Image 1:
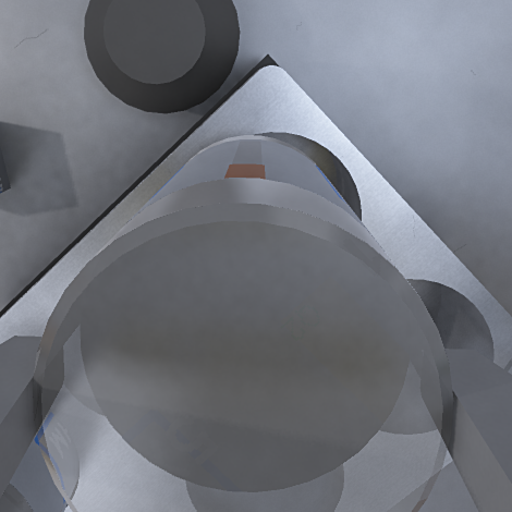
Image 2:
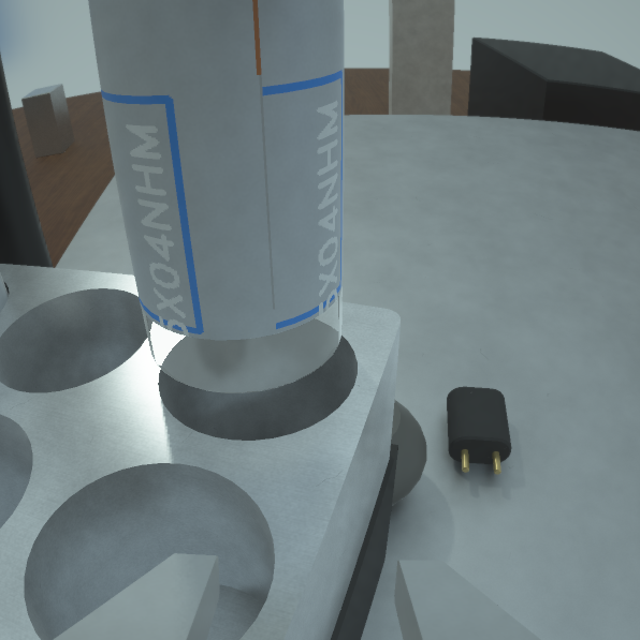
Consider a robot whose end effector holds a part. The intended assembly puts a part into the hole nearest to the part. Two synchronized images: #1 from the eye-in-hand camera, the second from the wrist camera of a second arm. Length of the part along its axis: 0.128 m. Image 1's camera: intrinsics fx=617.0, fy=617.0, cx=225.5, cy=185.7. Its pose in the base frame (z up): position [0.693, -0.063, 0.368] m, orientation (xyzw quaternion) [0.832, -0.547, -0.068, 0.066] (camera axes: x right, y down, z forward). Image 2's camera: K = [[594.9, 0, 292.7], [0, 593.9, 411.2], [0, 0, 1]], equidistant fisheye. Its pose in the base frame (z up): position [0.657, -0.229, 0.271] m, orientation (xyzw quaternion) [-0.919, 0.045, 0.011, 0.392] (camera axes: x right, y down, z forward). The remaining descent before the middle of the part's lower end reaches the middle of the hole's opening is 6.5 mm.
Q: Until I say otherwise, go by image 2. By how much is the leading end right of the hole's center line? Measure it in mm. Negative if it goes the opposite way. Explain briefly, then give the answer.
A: Leading end at (245, 335), hole at (256, 367)
Gap along the axis ≈ 6.5 mm
Pushed straight in, it lands at (247, 351)
Its miss has a component of 7.1 px left
Scale that way ≈ 3.27 px/mm
Offset = 7.1 / 3.27 = 2.2 mm
Answer: -2.2
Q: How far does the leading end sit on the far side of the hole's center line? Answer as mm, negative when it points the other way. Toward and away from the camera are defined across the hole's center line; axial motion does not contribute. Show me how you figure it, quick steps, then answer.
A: Image 2: leading end at (245, 335), hole at (256, 367)
Image 1: leading end at (250, 220), hole at (274, 218)
Let g be the gap along the axis, d the offset away from image 2's camera, and s the offset to the right in image 2
s ≈ -2.2 mm
In image 2 it looks 10.2 mm out along the axis: 0.77 g + 0.63 d = 10.2
In image 1 it looks -8.2 mm across the axis (right is positive): -0.88 d + 0.48 s = -8.2
Solving: g = 6.6 mm, d = 8.1 mm
Answer: +8.1
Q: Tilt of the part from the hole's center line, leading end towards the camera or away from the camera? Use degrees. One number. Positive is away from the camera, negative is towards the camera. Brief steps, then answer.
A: If it were straight, the part would be seen about 54° from end-on
It's seen about 55° from end-on
Its rear end leans 55 - 54 = 1° away from the camera, so its leading end points towards the camera
Answer: -1
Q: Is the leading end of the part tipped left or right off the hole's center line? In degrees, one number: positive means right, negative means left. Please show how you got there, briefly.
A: Leading end at (245, 335)
50 mm back along its center line: (231, 180)
If it were straight, that would be at (226, 182)
The difference has a component of 4.9 px right
At about 3.87 px/mm, that's 4.9 / 3.87 = 1.3 mm
Its rear end leans asin(1.3 / 50) = 1° that way, so its leading end points left
Answer: -1
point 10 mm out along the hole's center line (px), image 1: (275, 225)
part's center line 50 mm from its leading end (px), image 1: (248, 260)
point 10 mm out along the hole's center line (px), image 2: (253, 340)
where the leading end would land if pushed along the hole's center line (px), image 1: (250, 216)
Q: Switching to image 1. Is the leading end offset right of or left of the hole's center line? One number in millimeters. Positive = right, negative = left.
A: -8.4
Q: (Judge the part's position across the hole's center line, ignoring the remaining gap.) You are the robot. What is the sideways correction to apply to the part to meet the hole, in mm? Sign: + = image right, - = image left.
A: +8.4 mm
